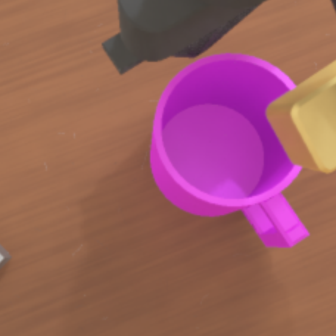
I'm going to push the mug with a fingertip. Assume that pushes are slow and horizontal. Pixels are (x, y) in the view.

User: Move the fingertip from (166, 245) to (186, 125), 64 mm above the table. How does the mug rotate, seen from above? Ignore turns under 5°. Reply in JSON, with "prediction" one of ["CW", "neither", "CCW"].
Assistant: {"prediction": "CW"}
